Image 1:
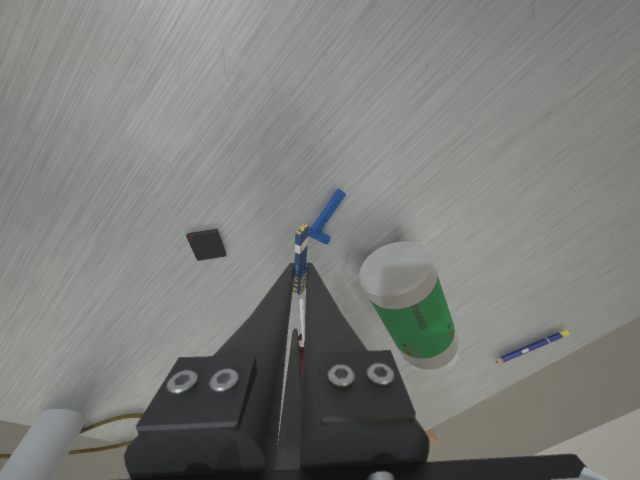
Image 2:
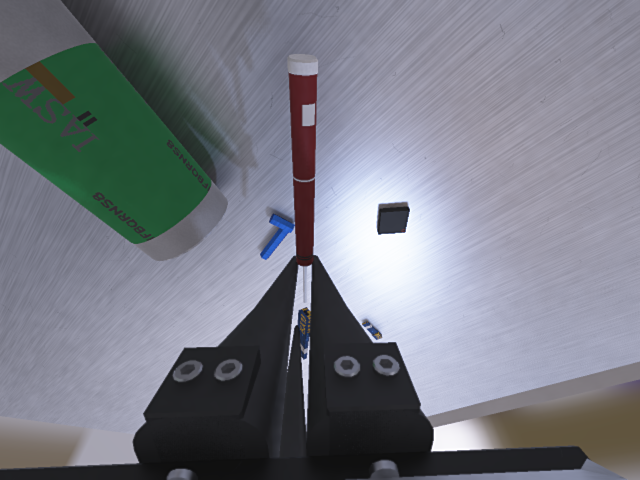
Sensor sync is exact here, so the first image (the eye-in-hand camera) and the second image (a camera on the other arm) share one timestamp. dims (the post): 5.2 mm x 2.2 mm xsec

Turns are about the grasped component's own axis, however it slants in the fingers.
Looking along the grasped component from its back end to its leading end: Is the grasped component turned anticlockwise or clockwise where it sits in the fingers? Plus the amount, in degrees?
clockwise, 27 degrees
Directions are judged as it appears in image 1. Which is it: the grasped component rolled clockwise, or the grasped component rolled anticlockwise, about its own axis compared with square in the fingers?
clockwise
